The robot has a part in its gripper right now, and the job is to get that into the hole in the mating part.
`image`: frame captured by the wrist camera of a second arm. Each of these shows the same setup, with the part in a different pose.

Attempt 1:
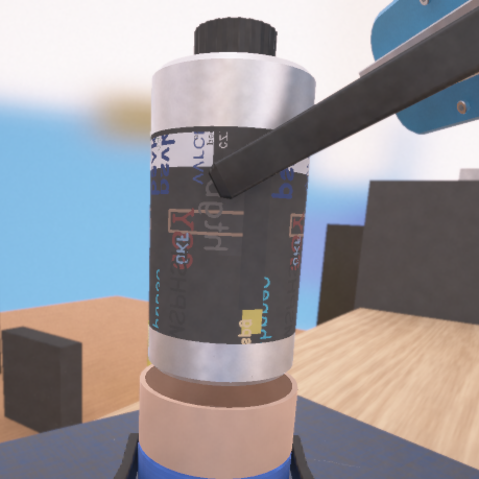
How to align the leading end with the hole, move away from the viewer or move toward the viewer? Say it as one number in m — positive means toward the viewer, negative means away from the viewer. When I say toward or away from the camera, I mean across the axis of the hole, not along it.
0.0000
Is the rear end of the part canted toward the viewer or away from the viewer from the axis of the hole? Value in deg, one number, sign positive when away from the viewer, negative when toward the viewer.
0
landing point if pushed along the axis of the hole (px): (219, 377)

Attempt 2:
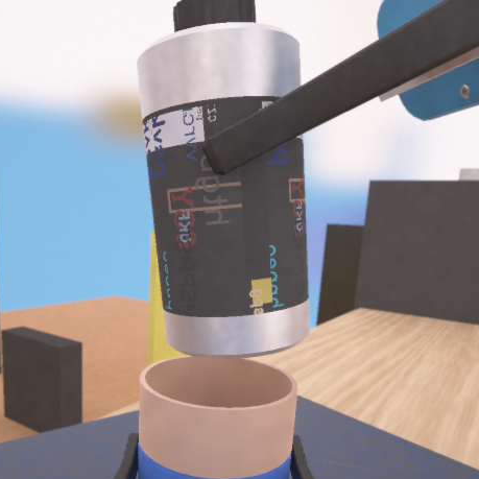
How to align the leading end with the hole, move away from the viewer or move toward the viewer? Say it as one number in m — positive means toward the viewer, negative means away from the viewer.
0.0034
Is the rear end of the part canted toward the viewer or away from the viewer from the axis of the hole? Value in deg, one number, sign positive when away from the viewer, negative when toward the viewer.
-1
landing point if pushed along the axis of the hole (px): (235, 375)

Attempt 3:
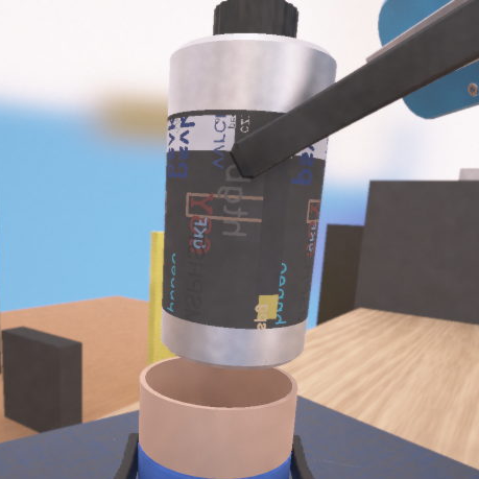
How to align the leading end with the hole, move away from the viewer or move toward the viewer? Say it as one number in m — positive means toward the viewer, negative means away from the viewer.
0.0033
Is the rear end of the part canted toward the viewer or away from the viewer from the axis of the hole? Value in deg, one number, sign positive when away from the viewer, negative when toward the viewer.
-3
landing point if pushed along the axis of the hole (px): (229, 375)

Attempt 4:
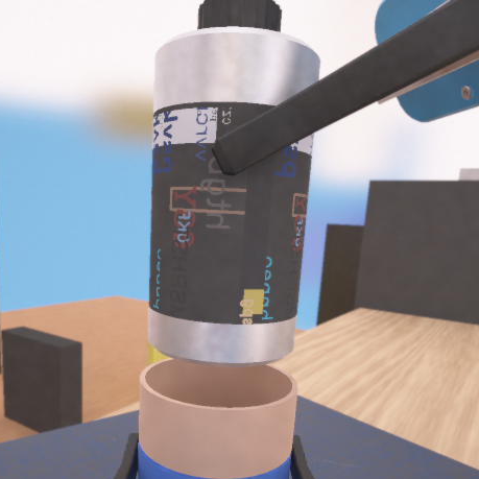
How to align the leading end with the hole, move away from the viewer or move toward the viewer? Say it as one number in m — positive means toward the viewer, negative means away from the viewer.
0.0000
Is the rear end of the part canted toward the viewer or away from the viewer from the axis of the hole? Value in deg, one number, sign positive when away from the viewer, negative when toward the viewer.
0
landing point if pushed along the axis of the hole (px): (218, 377)

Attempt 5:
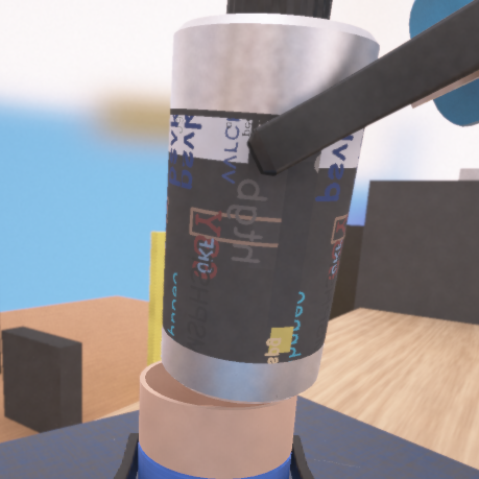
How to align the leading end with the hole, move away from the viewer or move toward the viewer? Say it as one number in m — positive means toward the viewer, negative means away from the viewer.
-0.0123
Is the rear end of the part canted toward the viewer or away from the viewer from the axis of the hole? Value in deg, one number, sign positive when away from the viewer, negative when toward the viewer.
-10
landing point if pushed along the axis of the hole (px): (236, 392)

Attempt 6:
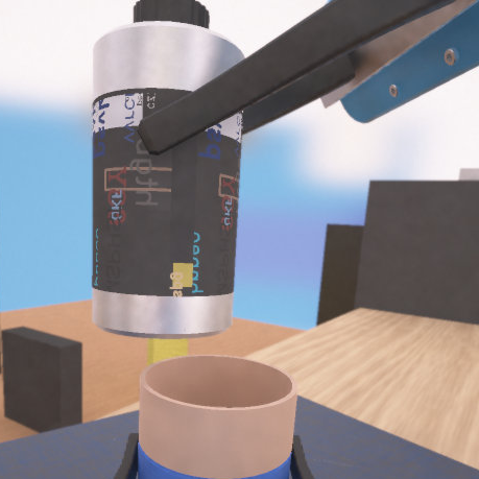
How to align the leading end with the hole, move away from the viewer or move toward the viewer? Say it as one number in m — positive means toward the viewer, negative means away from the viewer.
0.0087
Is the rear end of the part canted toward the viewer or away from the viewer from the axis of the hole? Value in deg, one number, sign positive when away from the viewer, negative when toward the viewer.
3
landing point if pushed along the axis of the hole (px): (161, 367)

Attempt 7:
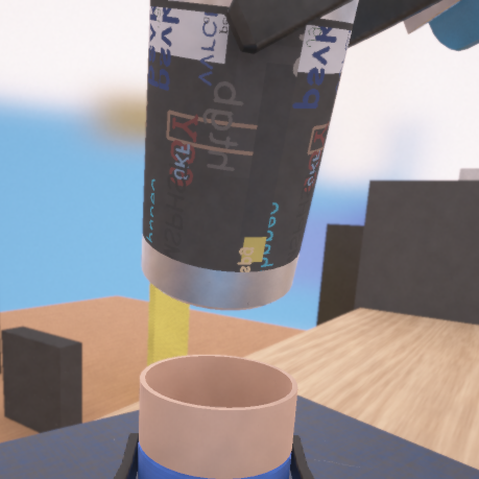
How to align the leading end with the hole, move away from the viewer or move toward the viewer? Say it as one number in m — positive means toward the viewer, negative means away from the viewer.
-0.0012
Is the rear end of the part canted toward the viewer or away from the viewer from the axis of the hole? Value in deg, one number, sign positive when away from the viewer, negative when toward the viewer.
-20
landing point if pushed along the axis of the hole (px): (210, 378)
